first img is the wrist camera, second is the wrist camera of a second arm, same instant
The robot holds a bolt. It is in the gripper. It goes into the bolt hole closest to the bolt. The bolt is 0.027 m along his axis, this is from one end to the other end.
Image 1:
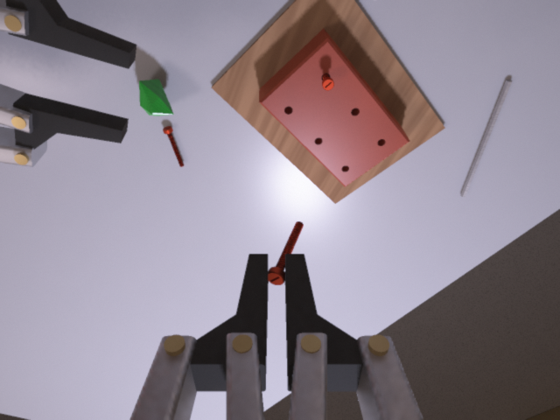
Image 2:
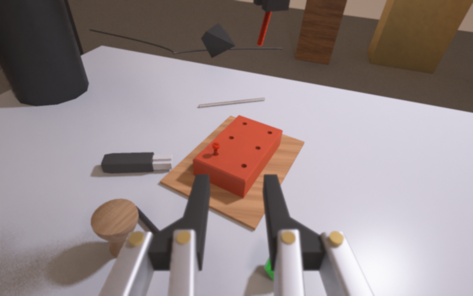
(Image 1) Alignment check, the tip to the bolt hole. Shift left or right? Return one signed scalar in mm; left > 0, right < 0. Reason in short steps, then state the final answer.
Tip at (299, 224), bolt hole at (288, 110)
Gap along the axis ≈ 90.3 mm
Pushed straight in, it lands at (288, 112)
Its miss has a component of 0.4 px left
Scale that way ≈ 1.9 px/mm
Offset = 0.4 / 1.9 = 0.2 mm
Answer: -0.2
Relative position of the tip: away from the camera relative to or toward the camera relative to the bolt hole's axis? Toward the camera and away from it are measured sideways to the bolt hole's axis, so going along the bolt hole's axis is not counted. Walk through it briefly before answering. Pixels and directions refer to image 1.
Image 1: tip at (299, 224), bolt hole at (288, 110)
Image 2: tip at (259, 44), bolt hole at (243, 165)
Let g be the gap along the axis, d the offset away from image 1's camera, and s the offset to the right in image 1
s ≈ -0.2 mm
In image 1 it looks 38.2 mm out along the axis: 0.41 g + 0.91 d = 38.2
In image 2 it looks 66.1 mm out along the axis: 0.73 g + 0.35 d + 0.59 s = 66.1
Solving: g = 90.0 mm, d = 1.4 mm
Answer: Away
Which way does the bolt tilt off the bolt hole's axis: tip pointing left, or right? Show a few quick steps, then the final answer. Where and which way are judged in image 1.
Tip at (299, 224)
20 mm back along its center line: (281, 264)
If it were straight, that would be at (304, 266)
The difference has a component of 21.8 px left
At about 3.26 px/mm, that's 21.8 / 3.26 = 6.7 mm
Its rear end leans asin(6.7 / 20) = 20° that way, so its tip points right
Answer: Right
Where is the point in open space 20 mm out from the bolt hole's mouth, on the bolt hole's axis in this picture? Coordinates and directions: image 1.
(290, 127)
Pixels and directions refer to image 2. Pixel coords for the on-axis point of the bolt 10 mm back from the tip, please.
(263, 28)
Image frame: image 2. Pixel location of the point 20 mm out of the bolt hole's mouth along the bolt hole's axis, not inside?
(246, 145)
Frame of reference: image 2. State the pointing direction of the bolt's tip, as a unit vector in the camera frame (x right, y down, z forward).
[-0.16, 0.51, 0.84]
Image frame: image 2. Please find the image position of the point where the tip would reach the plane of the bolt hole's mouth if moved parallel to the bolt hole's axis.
(245, 165)
